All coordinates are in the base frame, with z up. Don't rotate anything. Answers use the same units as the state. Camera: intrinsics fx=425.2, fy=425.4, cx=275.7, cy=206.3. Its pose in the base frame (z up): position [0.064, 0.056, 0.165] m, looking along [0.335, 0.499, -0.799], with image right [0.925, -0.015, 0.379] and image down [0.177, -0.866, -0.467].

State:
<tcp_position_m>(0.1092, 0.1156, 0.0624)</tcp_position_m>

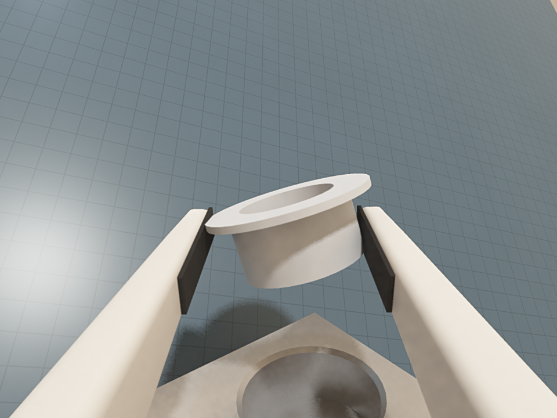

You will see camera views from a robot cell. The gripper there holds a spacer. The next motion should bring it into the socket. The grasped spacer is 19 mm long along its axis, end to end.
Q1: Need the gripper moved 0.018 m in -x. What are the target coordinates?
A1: (0.0912, 0.1156, 0.0624)
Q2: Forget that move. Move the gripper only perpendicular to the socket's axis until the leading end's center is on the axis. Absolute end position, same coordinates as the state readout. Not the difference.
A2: (0.1046, 0.1046, 0.0709)
